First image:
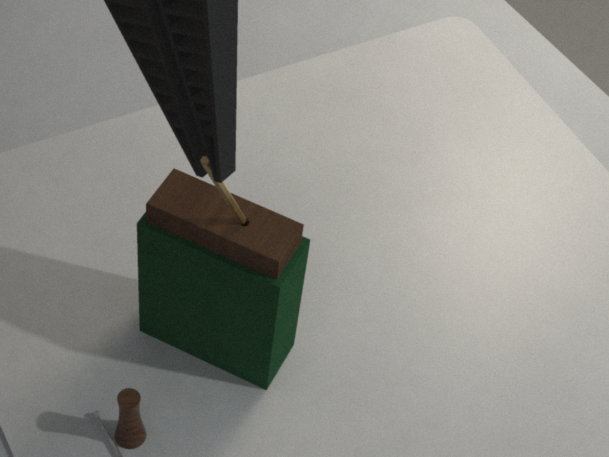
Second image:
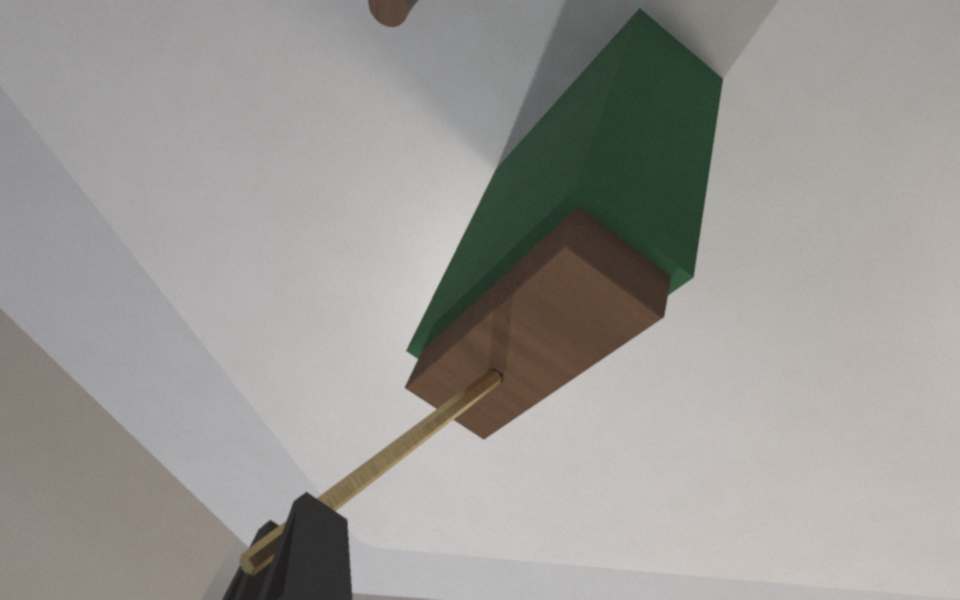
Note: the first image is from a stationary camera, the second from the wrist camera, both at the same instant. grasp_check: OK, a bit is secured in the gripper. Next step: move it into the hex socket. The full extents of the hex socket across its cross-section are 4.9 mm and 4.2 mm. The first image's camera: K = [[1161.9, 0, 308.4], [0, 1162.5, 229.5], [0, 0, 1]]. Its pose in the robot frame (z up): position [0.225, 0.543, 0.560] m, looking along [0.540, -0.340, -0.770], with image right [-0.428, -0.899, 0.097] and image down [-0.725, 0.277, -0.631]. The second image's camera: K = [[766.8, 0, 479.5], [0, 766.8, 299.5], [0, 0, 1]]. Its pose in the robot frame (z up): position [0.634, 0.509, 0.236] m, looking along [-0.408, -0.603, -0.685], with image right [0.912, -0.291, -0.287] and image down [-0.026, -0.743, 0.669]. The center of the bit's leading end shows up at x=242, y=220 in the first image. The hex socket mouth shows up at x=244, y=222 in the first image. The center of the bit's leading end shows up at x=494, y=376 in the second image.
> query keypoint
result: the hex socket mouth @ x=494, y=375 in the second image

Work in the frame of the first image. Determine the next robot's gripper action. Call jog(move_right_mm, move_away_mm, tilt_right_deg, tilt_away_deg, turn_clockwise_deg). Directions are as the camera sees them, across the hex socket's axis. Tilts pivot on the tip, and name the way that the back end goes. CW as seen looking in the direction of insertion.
jog(1.0, -0.2, 13, 21, -11)
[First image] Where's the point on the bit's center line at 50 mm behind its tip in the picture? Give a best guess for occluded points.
x=220, y=185
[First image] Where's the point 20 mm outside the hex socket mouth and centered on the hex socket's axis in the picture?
x=246, y=196
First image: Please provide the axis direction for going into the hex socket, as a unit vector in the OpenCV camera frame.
[-0.10, 0.63, 0.77]
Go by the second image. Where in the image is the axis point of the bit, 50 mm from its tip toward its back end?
x=363, y=476
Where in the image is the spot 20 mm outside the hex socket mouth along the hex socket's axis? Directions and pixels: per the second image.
x=471, y=436
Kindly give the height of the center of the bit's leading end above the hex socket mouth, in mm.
1.0 mm
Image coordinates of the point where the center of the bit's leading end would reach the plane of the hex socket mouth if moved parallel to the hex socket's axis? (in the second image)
x=495, y=373
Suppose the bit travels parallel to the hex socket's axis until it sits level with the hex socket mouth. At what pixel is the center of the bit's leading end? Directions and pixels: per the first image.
x=242, y=221
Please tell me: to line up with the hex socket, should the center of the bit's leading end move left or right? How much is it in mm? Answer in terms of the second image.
Left, 0.2 mm
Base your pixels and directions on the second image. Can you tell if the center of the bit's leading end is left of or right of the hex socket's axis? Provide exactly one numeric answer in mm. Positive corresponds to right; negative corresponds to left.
0.2
